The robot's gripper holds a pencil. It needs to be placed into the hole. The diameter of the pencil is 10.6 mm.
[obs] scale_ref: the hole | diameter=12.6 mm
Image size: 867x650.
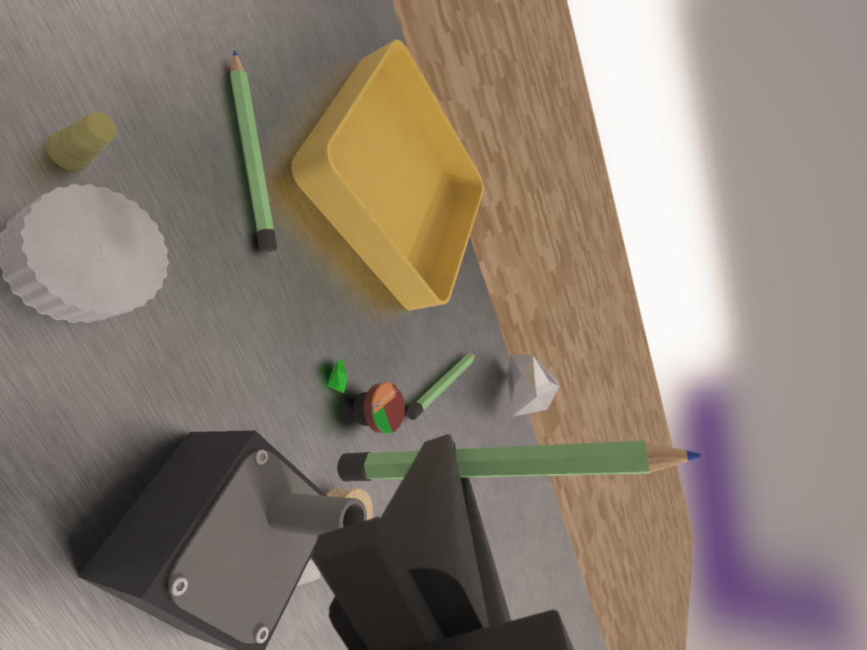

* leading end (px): [343, 467]
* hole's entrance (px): [353, 519]
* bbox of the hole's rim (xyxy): [342, 503, 364, 535]
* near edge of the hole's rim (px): [343, 519]
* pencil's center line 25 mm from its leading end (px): [400, 465]
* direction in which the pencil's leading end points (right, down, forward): [-0.92, 0.13, 0.38]
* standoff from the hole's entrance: 9.8 mm
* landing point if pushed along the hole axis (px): [325, 466]

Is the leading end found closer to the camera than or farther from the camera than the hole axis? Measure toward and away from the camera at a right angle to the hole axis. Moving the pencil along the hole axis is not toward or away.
closer

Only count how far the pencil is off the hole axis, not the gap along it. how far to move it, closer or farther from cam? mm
farther, 19.9 mm

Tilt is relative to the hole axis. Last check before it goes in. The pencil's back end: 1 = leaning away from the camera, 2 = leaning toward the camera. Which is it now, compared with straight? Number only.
1

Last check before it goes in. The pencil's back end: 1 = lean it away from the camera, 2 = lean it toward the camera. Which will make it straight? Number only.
2

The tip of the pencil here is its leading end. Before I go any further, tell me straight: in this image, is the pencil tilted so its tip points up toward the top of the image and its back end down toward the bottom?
No
